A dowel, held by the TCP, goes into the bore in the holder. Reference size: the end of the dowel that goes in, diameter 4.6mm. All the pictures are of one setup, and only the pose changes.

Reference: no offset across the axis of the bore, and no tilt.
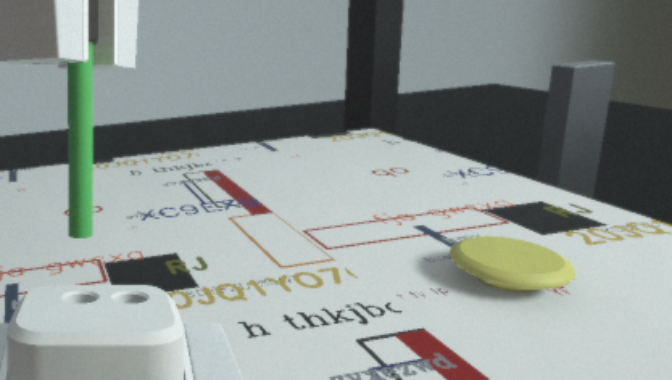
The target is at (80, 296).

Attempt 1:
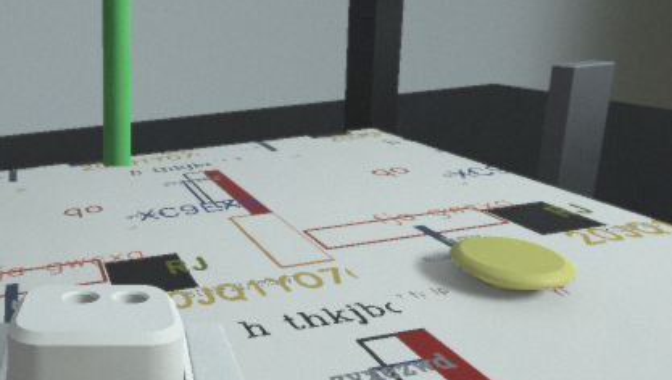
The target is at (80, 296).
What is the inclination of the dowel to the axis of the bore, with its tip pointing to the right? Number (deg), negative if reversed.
0

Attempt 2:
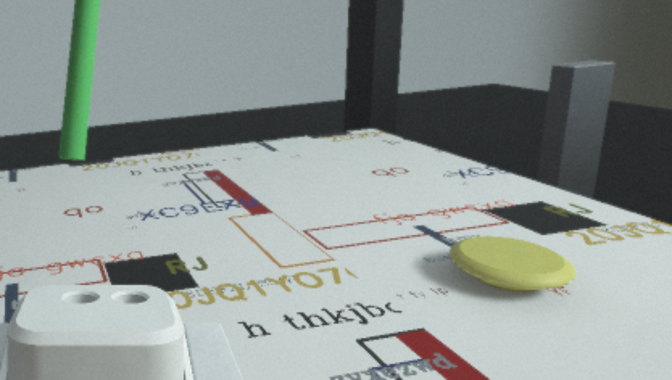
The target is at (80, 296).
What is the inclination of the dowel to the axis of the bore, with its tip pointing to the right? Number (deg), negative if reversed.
-6

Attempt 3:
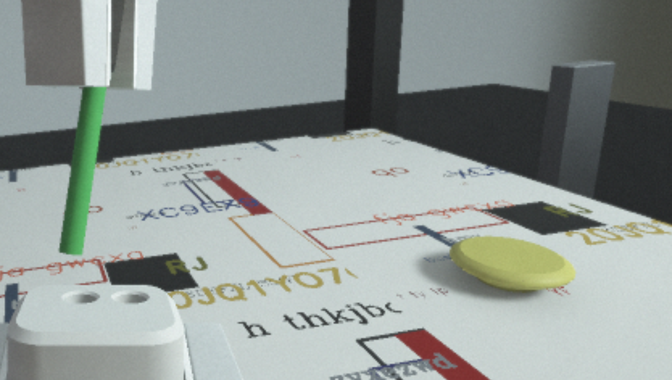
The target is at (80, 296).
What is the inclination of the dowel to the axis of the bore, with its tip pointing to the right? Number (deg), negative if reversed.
-9

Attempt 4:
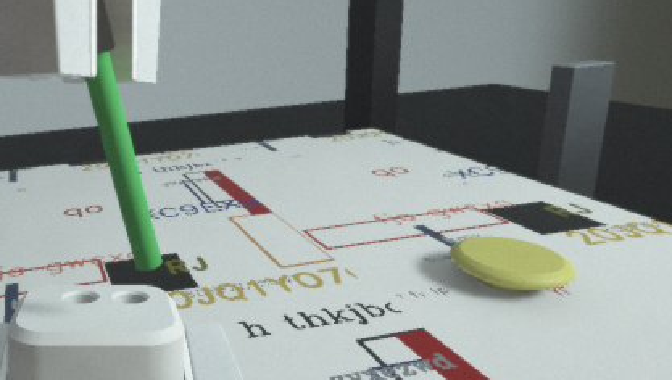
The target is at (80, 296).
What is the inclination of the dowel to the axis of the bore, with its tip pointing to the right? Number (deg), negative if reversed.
14

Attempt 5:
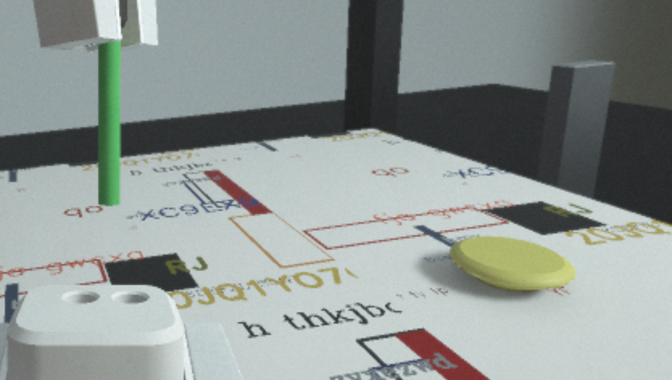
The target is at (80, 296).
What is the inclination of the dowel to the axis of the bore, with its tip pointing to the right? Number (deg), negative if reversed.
0

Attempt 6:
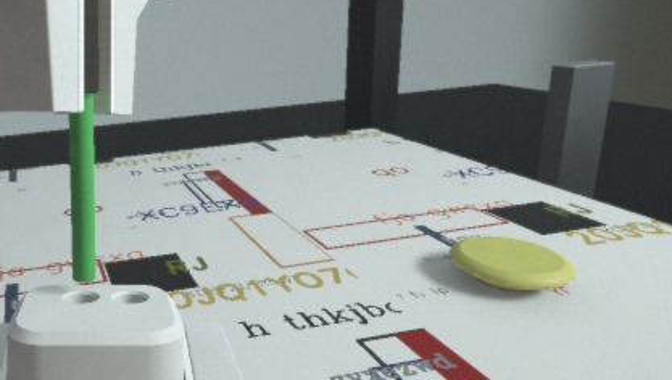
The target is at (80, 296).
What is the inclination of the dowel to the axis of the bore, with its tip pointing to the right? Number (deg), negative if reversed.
1

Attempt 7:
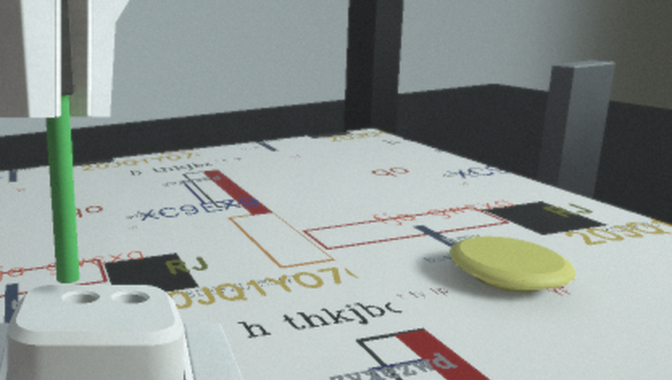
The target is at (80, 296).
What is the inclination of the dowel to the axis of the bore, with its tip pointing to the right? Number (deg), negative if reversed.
3
